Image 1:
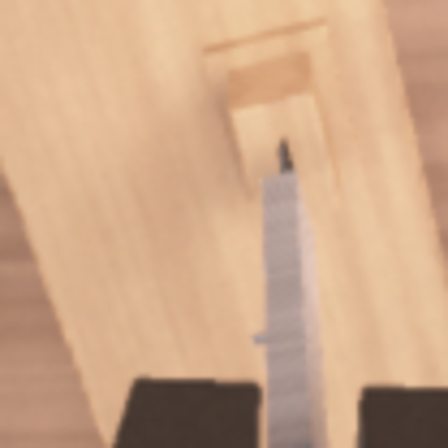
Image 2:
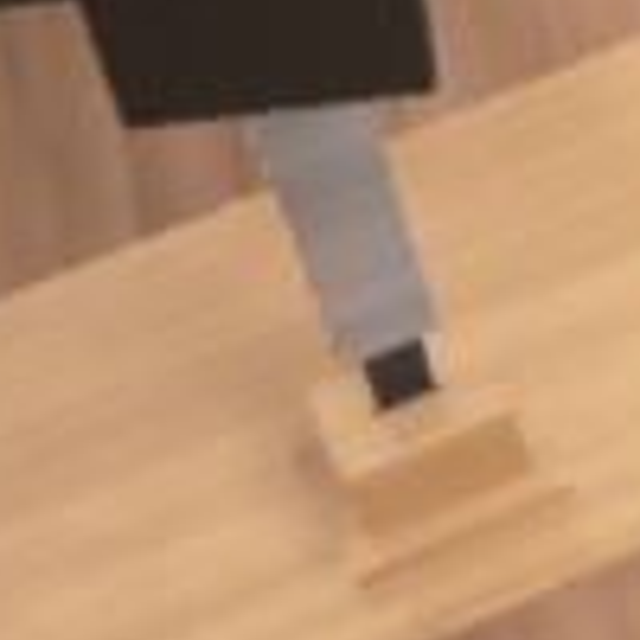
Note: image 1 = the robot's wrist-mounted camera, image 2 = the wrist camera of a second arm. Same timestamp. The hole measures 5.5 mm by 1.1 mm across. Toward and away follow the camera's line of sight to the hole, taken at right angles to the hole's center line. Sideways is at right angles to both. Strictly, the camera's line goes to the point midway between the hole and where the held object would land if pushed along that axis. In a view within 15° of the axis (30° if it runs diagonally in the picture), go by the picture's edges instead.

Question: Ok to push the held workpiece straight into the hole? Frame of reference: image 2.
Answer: Yes. It's lined up and straight, so guide it straight in.
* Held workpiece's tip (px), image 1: (286, 163)
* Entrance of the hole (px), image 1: (286, 163)
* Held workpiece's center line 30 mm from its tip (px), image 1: (294, 351)
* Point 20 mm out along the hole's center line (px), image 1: (291, 282)
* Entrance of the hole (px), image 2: (405, 396)
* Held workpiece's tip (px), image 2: (405, 394)
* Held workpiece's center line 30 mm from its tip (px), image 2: (312, 127)
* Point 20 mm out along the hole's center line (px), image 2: (343, 227)
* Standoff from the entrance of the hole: 0.2 mm
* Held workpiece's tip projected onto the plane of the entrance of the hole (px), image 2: (406, 396)
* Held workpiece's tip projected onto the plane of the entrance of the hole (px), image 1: (286, 162)
